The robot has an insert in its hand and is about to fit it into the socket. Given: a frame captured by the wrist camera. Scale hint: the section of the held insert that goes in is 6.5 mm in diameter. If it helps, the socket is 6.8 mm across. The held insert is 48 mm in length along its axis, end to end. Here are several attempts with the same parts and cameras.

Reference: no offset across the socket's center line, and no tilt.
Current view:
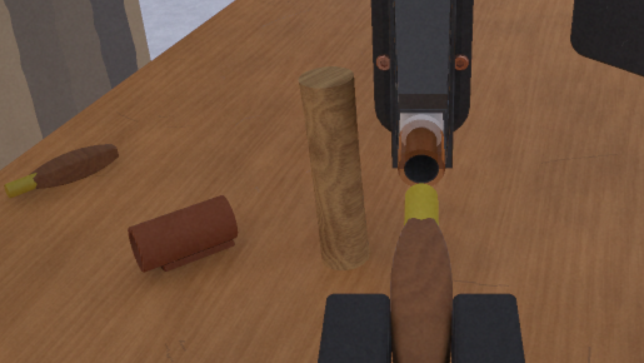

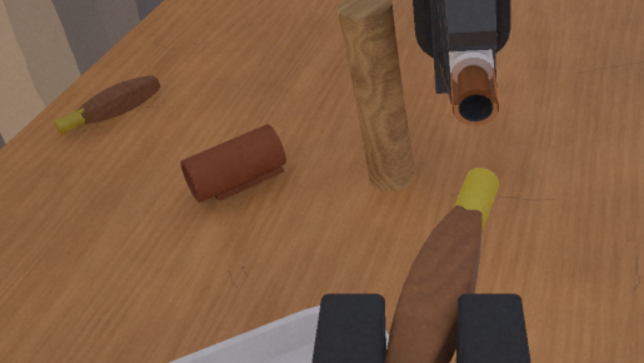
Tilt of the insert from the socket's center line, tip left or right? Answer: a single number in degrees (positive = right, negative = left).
19

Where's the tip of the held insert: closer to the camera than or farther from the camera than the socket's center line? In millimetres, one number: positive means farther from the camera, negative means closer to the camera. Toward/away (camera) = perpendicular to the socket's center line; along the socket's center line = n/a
1.7

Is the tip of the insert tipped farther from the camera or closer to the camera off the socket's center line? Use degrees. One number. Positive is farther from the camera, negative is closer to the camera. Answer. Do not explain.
0

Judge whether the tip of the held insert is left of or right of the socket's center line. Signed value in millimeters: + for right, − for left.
0.1

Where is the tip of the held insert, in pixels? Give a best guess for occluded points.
(483, 179)

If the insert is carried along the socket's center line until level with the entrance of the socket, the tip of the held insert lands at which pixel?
(476, 114)

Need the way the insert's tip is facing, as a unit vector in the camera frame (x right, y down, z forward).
[0.32, -0.60, 0.73]

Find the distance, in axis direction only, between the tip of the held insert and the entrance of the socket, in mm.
19.7

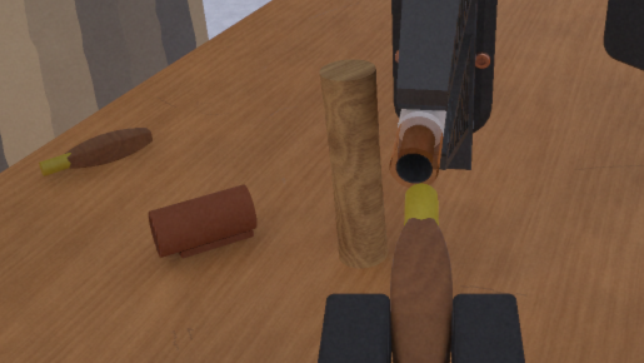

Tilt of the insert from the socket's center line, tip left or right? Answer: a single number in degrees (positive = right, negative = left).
-5

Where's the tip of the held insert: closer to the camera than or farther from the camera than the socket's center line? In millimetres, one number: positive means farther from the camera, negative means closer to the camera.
4.6

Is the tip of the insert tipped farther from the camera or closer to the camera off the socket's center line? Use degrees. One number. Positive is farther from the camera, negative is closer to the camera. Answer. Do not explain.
1

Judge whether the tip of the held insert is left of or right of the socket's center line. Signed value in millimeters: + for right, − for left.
2.3

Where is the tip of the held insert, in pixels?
(421, 196)

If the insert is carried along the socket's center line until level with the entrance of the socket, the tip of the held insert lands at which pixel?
(422, 189)

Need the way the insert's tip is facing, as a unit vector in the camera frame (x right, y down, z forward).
[0.00, -0.50, 0.87]

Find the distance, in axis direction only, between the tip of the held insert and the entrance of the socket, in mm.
2.3
